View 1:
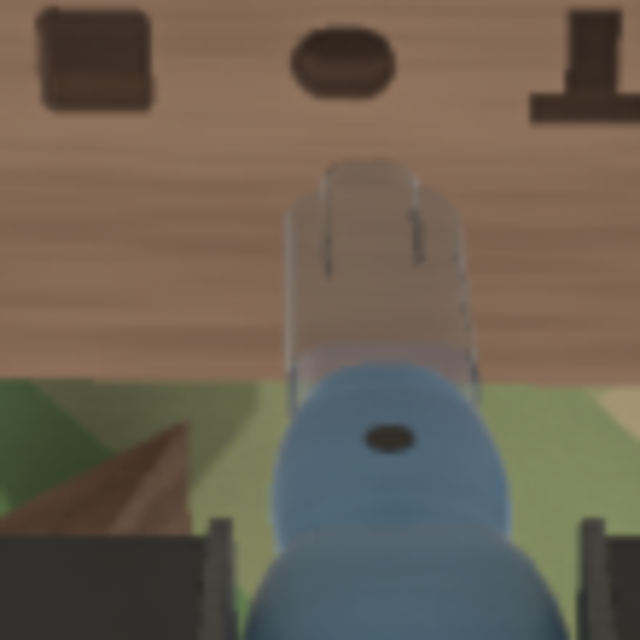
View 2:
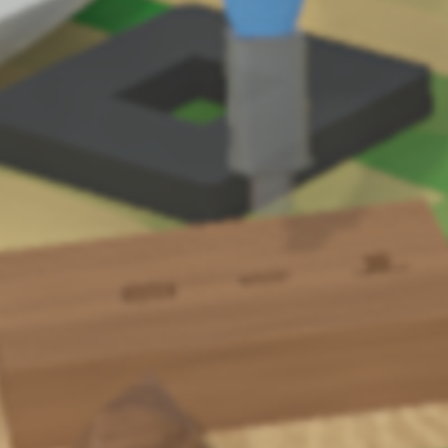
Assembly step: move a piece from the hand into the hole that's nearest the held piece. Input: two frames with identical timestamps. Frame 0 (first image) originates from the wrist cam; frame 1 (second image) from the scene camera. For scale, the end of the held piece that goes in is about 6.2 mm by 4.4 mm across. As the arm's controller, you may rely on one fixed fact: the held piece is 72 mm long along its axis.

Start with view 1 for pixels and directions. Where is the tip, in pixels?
(368, 187)

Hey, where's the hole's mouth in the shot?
(343, 64)

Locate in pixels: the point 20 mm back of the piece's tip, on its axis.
(379, 340)

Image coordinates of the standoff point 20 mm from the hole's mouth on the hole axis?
(336, 198)

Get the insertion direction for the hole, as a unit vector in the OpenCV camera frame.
[0.01, -0.58, 0.81]

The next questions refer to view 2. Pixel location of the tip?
(272, 210)

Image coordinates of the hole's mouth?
(263, 277)

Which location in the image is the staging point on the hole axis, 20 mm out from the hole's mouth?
(251, 145)

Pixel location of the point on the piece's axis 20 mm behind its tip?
(267, 75)

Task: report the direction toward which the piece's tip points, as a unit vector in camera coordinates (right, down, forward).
[0.03, 0.93, 0.36]

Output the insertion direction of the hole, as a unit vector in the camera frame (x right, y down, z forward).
[0.07, 0.93, 0.36]

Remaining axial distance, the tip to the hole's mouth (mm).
11.2 mm

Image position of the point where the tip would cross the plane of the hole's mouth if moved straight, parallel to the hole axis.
(279, 284)

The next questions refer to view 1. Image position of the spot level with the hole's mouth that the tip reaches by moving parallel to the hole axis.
(371, 114)

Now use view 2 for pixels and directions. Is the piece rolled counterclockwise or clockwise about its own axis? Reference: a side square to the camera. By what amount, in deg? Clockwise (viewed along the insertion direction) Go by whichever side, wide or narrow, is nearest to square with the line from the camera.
Unclear from this view: somewhere between 32.0 deg clockwise and 16.0 deg counterclockwise. A closer look or another angle would help.

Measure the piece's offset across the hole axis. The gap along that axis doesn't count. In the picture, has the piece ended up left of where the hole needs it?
No

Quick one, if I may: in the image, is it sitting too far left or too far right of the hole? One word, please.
right

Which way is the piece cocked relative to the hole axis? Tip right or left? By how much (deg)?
2.8 deg left

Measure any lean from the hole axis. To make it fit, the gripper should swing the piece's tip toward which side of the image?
Right

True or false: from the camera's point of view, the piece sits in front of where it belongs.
True

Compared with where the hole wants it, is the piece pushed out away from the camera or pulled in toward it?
Pulled in
